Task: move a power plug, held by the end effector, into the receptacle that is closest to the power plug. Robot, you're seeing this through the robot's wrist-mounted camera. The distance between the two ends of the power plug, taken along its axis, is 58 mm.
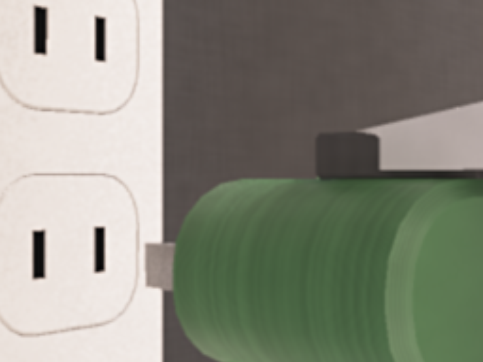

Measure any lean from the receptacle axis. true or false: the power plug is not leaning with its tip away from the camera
false
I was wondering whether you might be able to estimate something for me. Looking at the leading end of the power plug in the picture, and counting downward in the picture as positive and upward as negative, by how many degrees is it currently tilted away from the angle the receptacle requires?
-2°
